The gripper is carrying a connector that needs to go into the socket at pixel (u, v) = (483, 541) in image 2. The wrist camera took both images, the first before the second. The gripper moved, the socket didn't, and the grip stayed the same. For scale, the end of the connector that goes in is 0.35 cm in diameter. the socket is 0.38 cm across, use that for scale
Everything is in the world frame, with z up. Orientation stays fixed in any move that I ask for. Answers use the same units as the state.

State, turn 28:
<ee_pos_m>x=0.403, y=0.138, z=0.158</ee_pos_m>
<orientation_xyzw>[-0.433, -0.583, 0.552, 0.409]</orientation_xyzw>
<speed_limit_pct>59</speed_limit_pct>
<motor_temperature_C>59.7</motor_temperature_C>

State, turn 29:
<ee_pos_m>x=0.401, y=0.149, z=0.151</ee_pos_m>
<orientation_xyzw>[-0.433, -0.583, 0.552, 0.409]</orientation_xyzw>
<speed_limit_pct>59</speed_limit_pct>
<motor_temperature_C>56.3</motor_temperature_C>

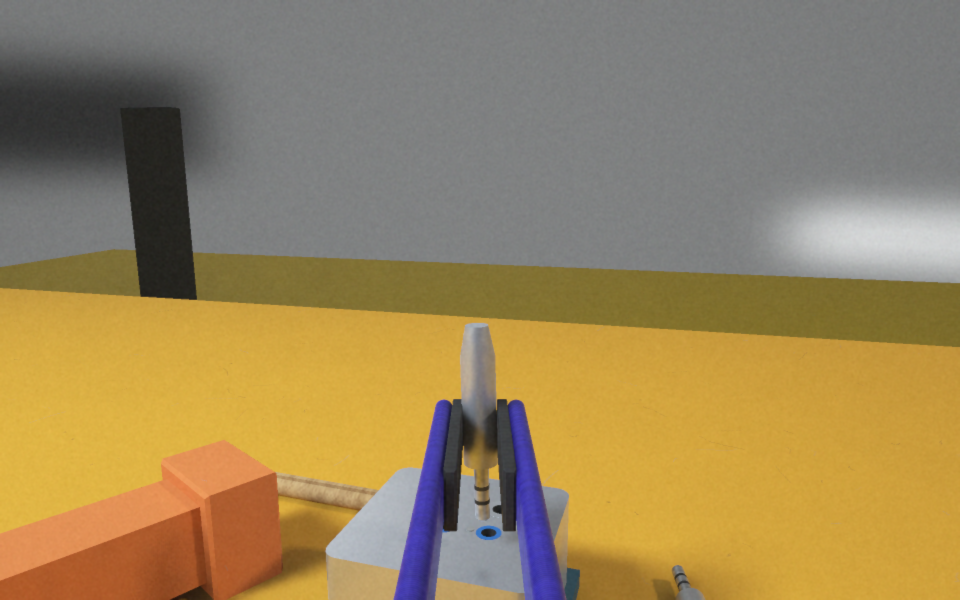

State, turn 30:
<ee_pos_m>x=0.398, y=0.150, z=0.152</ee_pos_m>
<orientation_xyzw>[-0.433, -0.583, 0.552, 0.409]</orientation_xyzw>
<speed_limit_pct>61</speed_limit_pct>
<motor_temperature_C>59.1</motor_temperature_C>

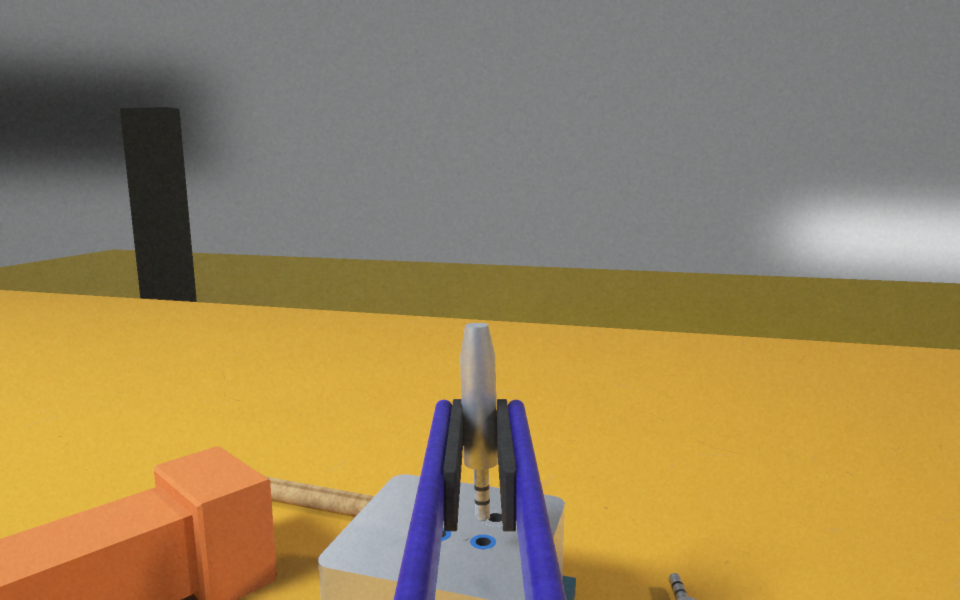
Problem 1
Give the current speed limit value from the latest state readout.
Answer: 61%

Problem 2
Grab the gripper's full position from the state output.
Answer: x=0.398, y=0.150, z=0.152

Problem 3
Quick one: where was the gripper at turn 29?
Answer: x=0.401, y=0.149, z=0.151
